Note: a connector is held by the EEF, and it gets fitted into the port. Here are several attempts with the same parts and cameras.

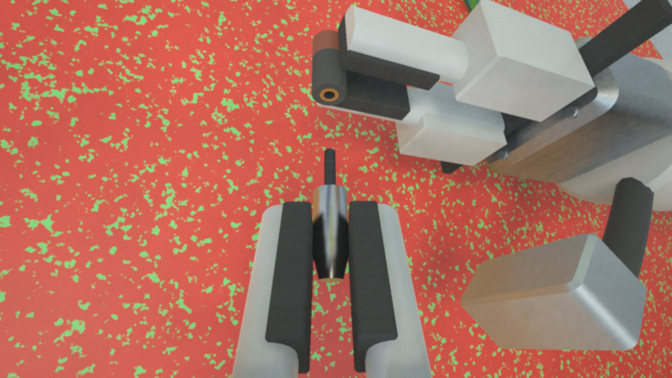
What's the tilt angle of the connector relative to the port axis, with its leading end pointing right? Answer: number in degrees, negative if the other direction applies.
0.0
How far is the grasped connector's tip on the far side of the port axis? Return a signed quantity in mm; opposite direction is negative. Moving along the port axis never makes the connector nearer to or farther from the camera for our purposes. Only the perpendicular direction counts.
0
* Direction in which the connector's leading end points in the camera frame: [-0.02, -0.91, 0.42]

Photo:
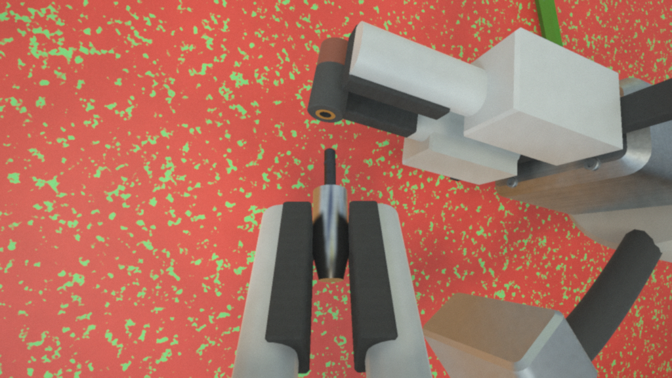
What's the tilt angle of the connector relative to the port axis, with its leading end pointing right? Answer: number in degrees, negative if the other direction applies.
-9.3
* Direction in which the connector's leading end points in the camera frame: [-0.02, -0.91, 0.42]

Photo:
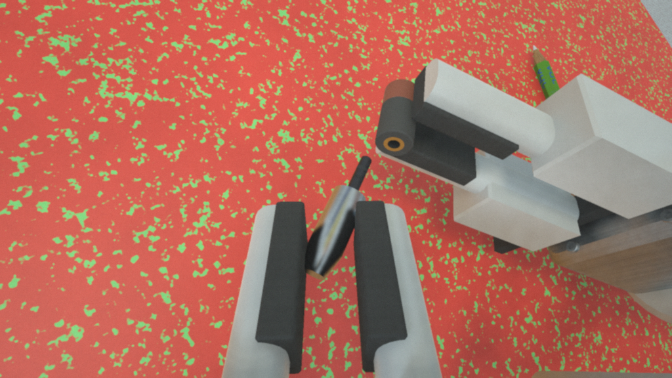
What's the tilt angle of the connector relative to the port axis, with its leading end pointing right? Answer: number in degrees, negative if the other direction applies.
+11.2
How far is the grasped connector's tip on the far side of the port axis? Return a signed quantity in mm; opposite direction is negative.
+2
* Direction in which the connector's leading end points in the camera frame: [0.39, -0.80, 0.45]

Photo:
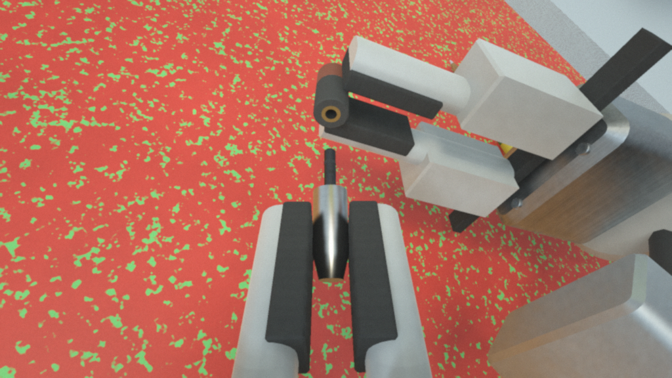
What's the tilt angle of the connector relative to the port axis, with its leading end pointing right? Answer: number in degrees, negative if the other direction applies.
-2.9
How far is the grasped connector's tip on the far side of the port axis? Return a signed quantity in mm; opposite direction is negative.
+3
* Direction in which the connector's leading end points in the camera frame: [-0.02, -0.91, 0.42]

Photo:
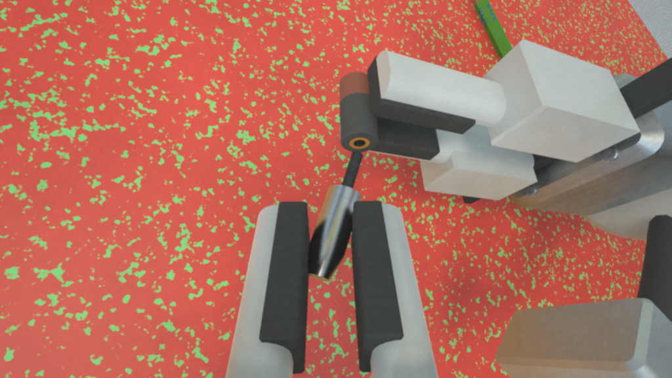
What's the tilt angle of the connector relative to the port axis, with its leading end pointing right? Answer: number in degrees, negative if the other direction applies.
+17.7
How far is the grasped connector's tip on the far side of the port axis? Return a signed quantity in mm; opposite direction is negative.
-1
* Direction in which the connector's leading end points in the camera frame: [0.29, -0.87, 0.41]

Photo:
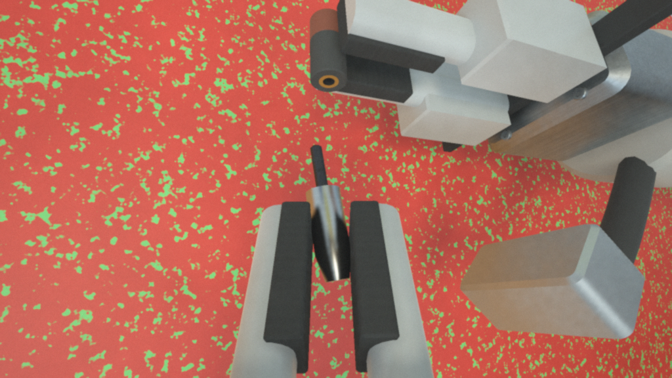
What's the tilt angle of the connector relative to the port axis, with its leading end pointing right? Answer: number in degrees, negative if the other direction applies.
-7.7
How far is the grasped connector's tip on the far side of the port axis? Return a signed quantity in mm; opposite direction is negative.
+1
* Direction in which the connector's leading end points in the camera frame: [-0.17, -0.94, 0.29]

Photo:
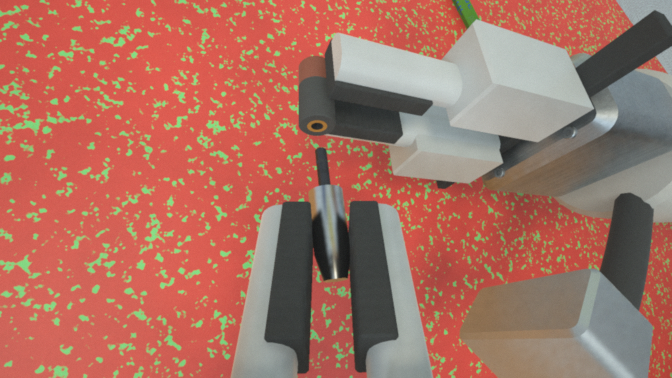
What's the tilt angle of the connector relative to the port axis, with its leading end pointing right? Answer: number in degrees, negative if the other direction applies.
-4.2
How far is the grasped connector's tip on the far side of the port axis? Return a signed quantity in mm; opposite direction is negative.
-1
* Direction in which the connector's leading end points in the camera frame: [-0.12, -0.92, 0.39]

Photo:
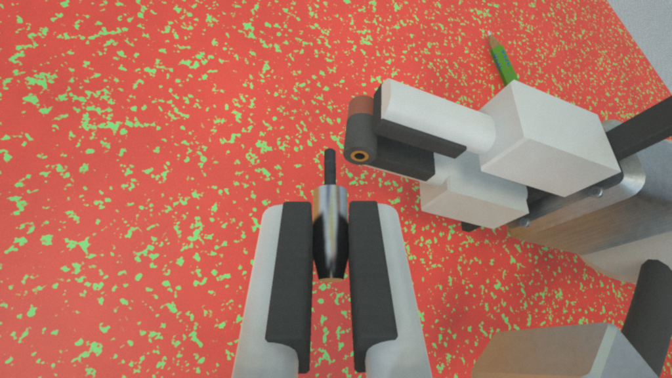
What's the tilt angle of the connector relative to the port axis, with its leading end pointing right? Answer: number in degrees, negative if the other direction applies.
-6.8
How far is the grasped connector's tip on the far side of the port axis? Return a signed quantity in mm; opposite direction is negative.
-13
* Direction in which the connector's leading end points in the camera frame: [-0.02, -0.91, 0.42]
